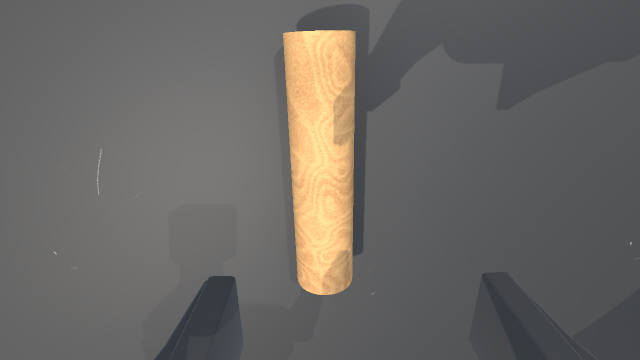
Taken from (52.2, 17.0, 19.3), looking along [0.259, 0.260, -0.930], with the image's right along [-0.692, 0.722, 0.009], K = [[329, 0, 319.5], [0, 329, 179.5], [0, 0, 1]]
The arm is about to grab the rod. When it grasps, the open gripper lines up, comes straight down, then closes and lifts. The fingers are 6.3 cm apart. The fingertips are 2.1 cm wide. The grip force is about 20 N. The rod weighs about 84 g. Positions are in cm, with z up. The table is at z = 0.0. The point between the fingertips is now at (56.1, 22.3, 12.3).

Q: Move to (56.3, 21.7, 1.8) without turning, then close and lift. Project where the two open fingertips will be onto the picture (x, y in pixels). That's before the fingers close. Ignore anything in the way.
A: (270, 170) and (381, 168)

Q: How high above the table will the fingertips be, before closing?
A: 1.8 cm

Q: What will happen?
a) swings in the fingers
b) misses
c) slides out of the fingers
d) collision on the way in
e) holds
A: e
